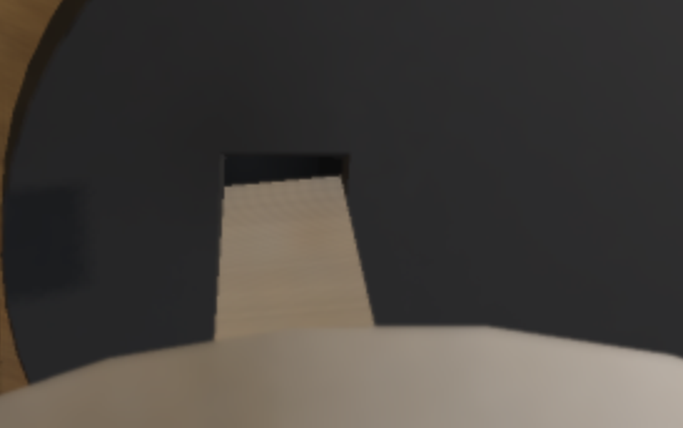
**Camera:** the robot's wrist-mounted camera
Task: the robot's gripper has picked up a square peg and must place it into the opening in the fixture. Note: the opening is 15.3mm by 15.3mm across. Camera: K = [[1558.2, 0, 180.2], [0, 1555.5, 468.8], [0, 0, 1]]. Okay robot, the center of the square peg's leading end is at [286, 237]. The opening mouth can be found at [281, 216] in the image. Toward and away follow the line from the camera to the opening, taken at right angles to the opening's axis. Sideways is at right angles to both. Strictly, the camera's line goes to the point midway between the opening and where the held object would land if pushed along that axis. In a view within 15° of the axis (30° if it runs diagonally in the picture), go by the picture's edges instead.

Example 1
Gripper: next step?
Tilt the square peg's tail end 6° right and 6° farther from the camera, pivoting on its tip. Roll it 8° clockwise, as seen from its tail end. Move the square peg 4 mm farther from the camera. Then push it straight in.

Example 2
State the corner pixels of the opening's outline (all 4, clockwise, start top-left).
[225, 158], [344, 158], [335, 272], [220, 273]

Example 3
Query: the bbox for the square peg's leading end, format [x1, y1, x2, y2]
[224, 175, 347, 296]

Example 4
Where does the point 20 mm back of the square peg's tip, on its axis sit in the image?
[290, 287]

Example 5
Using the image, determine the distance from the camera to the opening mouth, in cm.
20.6 cm

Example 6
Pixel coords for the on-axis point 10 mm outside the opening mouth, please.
[294, 240]

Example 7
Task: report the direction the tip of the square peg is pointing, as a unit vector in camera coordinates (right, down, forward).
[0.04, -0.40, 0.91]

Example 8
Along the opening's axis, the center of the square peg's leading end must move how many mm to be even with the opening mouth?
19 mm

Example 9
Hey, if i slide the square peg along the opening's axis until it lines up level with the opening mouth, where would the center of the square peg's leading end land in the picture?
[263, 191]

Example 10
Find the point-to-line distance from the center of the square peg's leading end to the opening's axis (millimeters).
4
